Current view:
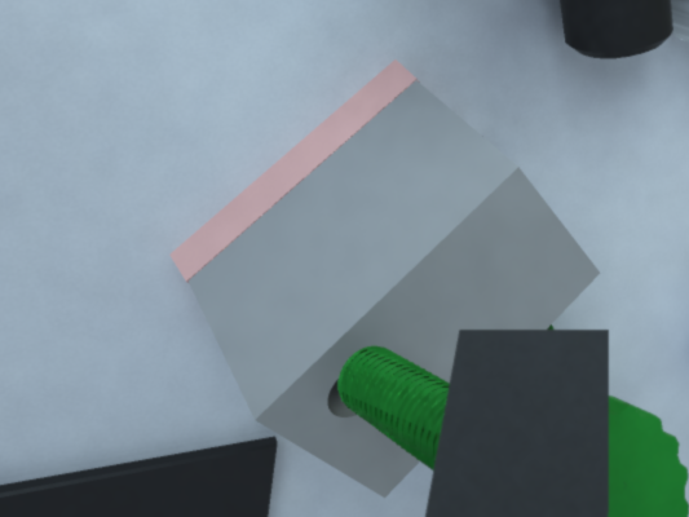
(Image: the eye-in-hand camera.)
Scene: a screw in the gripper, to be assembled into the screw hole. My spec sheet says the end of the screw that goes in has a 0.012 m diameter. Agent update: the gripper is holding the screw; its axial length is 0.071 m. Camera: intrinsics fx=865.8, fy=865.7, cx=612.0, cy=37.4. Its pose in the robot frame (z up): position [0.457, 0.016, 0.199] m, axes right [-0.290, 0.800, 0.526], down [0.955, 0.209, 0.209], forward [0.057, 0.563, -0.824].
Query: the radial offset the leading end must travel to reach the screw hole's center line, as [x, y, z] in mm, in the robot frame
[6.3, 2.4, -1.1]
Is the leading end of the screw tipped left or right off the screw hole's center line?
left
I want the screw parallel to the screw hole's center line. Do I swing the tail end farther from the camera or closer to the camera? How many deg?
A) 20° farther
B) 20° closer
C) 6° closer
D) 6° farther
A
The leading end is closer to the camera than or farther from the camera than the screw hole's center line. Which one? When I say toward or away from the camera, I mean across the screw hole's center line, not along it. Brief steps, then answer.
Leading end at [367, 377], screw hole at [359, 389]
Gap along the axis ≈ 4.7 mm
Pushed straight in, it lands at [357, 362]
Its miss has a component of 23.1 px closer to the camera
Scale that way ≈ 3.6 px/mm
Offset = 23.1 / 3.6 = 6.4 mm
=> closer
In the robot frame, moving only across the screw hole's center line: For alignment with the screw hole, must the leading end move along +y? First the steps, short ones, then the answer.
Move right ≈ -2.3 mm, along [-0.67, 0.74, -0.04]
Move farther from the camera ≈ 6.4 mm, along [0.74, 0.65, -0.19]
y: -2.3 × 0.74 + 6.4 × 0.65 = 2.5 mm
=> yes
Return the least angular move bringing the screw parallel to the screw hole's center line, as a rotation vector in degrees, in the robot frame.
[-6, 22, -3]
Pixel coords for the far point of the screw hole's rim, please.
[370, 407]
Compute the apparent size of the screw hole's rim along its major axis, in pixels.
71
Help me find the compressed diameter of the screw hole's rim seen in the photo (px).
43
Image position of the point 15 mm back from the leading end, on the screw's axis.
[403, 400]
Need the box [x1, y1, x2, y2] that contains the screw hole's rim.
[327, 361, 389, 417]
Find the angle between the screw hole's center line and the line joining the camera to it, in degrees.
48
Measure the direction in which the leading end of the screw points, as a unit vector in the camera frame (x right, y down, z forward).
[-0.63, 0.04, 0.78]
